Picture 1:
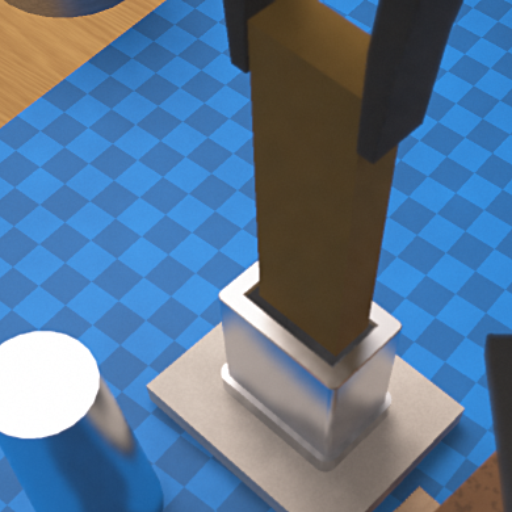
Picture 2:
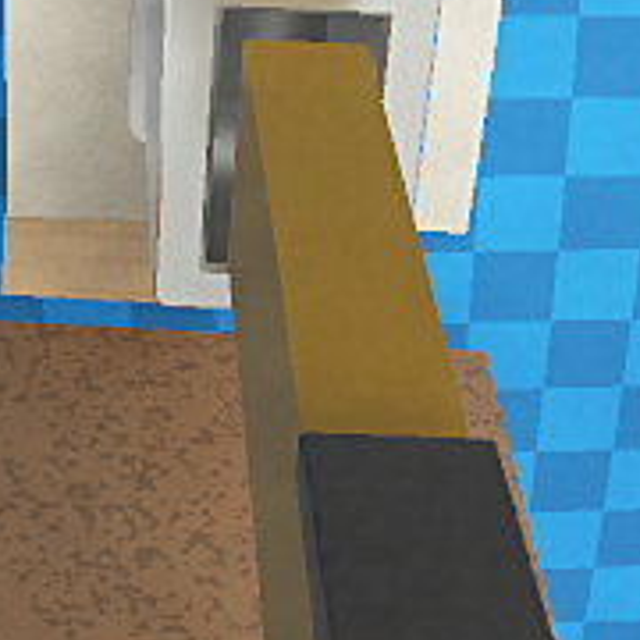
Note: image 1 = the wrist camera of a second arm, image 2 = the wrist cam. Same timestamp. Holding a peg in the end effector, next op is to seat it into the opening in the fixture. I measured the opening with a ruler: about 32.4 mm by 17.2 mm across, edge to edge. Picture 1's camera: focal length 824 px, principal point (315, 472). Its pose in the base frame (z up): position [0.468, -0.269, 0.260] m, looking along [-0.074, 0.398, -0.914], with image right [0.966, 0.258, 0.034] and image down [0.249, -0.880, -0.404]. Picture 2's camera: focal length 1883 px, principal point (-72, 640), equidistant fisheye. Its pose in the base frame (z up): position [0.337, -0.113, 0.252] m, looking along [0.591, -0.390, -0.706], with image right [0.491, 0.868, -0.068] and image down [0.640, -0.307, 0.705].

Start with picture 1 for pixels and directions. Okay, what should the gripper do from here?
It's lined up and straight, so guide it straight in.
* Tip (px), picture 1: (313, 311)
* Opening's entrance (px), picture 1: (310, 309)
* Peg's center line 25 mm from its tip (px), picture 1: (316, 251)
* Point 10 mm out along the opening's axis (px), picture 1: (311, 287)
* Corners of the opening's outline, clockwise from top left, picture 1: (245, 294), (288, 258), (374, 325), (332, 364)
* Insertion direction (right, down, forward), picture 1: [-0.03, 0.40, 0.91]
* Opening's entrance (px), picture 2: (292, 147)
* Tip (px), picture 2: (294, 156)
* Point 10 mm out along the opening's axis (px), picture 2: (300, 194)
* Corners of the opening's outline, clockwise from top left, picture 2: (222, 12), (384, 19), (354, 272), (206, 266)
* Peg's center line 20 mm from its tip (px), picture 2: (312, 255)
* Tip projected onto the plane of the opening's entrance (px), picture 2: (294, 155)
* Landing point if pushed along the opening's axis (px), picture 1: (313, 311)
